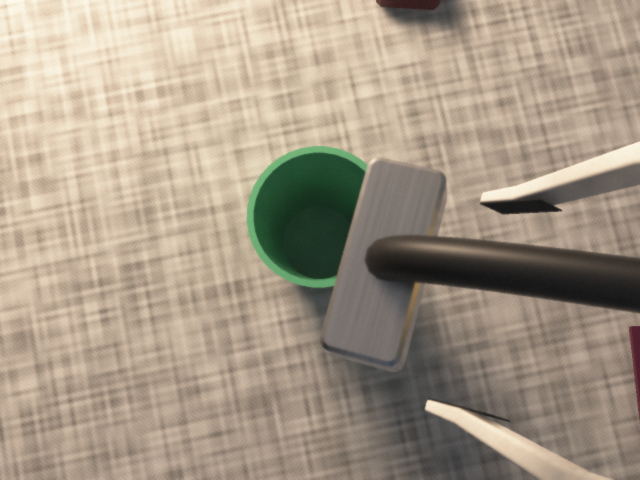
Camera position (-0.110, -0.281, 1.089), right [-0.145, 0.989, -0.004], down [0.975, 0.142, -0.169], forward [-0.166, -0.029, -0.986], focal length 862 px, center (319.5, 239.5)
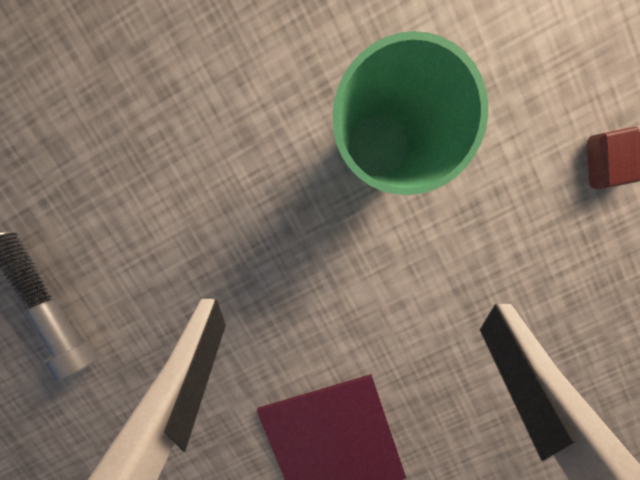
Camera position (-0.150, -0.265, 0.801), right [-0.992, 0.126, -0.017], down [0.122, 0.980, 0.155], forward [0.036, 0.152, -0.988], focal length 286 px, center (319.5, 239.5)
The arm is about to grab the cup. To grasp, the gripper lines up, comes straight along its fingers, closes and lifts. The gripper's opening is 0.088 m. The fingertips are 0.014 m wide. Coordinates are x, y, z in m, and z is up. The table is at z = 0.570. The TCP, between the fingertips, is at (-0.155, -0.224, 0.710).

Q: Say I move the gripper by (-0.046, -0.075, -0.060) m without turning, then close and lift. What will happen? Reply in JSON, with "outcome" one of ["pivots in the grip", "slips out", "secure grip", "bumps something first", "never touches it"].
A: {"outcome": "secure grip"}
